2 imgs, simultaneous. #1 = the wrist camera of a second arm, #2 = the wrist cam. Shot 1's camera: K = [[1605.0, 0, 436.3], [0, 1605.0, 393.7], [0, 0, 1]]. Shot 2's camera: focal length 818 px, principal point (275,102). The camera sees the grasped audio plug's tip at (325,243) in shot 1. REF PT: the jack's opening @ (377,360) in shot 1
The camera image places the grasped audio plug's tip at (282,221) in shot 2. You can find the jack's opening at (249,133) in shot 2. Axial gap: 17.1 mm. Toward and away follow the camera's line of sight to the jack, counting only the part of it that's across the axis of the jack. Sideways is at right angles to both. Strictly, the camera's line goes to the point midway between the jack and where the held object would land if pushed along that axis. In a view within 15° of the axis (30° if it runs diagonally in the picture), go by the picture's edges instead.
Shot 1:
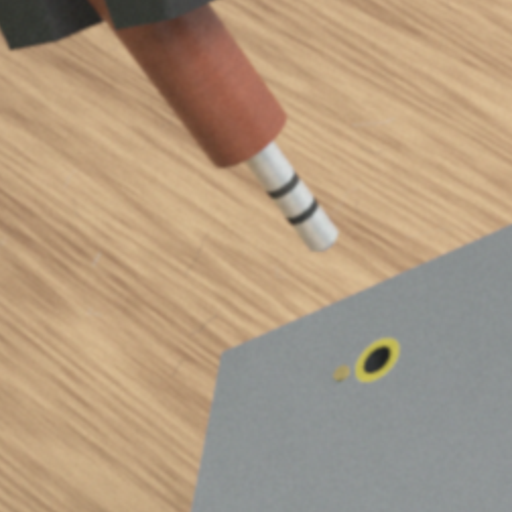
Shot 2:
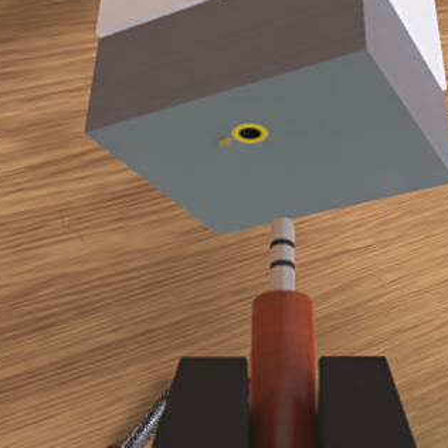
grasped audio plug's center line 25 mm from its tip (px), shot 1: (183,47)
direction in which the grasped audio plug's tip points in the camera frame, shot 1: [0.49, 0.68, 0.55]
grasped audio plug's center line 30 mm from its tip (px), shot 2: (283,420)
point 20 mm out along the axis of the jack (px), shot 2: (247,245)
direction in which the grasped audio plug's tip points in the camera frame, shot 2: [0.00, -0.74, 0.67]
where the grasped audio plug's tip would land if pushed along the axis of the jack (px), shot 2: (281,125)
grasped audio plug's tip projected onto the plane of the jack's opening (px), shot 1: (420,343)
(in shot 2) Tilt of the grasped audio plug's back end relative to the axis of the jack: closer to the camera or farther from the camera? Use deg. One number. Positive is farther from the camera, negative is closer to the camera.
-8
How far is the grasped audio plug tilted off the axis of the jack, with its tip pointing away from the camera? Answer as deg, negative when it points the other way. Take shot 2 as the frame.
8
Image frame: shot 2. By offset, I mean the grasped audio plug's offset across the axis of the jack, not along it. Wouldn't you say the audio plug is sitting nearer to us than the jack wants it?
Yes
